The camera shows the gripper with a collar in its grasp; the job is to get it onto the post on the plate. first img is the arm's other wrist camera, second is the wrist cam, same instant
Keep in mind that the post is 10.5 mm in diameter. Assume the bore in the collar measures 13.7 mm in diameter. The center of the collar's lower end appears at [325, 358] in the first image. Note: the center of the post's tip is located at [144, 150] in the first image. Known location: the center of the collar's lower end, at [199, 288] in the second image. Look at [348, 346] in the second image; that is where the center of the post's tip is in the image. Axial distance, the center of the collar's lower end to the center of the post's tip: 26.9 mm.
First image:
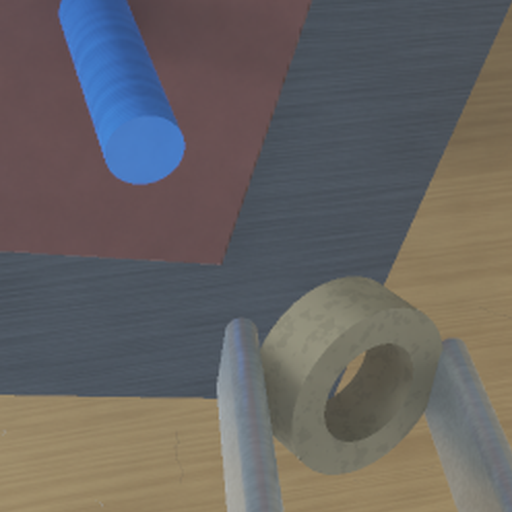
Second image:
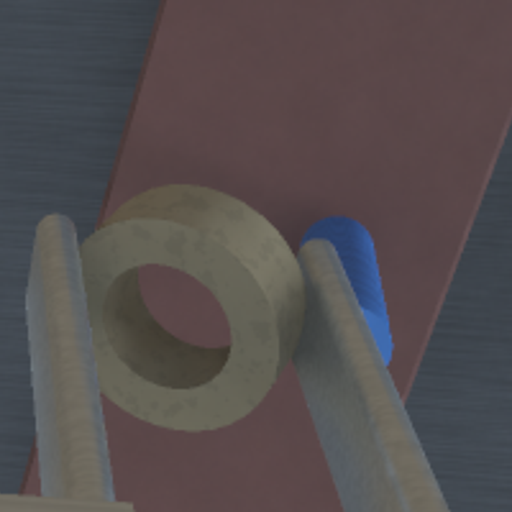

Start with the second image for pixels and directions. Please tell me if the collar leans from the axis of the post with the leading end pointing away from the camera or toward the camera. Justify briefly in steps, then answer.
Leading end at [199, 288]
10 mm back along its center line: [160, 332]
If it were straight, that would be at [194, 322]
The difference has a component of 12.8 px away from the camera
At about 9.7 px/mm, that's 12.8 / 9.7 = 1.3 mm
Its back end leans asin(1.3 / 10) = 7° that way, so its leading end points toward the camera
Answer: Toward

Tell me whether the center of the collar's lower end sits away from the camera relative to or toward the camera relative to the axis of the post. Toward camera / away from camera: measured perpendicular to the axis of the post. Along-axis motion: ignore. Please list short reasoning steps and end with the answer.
The second image: leading end at [199, 288], post at [348, 346]
The first image: leading end at [325, 358], post at [144, 150]
Let g be the gap along the axis, d the offset away from the second image's camera, and s the offset to the right in the second image
s ≈ -16.3 mm
In the second image it looks -7.4 mm out along the axis: 0.37 g + 0.92 d + 0.11 s = -7.4
In the first image it looks 31.9 mm out along the axis: 0.59 g - 0.79 d - 0.18 s = 31.9
Solving: g = 26.6 mm, d = -16.8 mm
Answer: Toward

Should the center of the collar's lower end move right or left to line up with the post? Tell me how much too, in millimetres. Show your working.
Leading end at [199, 288], post at [348, 346]
Gap along the axis ≈ 26.9 mm
Pushed straight on, it lands at [210, 214]
Its miss has a component of 137.3 px left
Scale that way ≈ 8.41 px/mm
Offset = 137.3 / 8.41 = 16.3 mm
Answer: 16.3 mm right

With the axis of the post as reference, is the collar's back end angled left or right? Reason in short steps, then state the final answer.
Leading end at [199, 288]
10 mm back along its center line: [160, 332]
If it were straight, that would be at [194, 322]
The difference has a component of 33.9 px left
At about 10.36 px/mm, that's 33.9 / 10.36 = 3.3 mm
Its back end leans asin(3.3 / 10) = 19° that way, so its leading end points right
Answer: Left

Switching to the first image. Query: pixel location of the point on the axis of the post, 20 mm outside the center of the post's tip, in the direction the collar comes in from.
[179, 245]

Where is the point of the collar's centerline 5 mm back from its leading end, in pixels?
[350, 378]

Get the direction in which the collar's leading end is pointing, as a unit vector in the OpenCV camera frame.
[-0.56, -0.46, 0.69]

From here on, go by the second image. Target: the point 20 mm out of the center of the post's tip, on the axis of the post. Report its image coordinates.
[356, 414]

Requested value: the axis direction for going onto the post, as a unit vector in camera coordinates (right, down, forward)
[0.14, -0.29, 0.95]

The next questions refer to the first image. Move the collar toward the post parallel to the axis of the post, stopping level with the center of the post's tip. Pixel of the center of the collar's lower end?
[266, 229]

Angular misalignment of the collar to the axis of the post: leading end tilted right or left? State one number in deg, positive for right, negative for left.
-21
